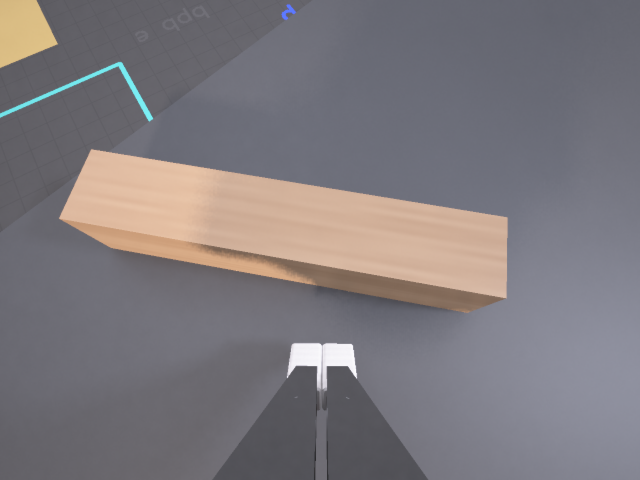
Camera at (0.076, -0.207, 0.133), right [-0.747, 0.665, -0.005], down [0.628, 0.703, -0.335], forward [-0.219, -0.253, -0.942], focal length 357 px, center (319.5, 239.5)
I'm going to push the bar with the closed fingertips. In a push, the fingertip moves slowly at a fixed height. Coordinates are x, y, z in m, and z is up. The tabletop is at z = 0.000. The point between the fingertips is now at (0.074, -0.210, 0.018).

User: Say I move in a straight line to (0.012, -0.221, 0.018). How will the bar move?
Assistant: It slides, and turns counterclockwise by about 25° (seen from above).

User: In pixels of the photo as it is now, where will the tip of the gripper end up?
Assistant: (430, 206)

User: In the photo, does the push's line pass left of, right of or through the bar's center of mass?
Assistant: Right of it

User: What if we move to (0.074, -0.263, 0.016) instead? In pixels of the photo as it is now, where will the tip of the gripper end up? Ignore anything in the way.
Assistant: (220, 234)

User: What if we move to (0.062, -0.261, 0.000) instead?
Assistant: (258, 233)

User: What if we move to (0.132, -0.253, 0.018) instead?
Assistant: (80, 375)

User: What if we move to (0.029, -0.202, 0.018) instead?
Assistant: (438, 278)
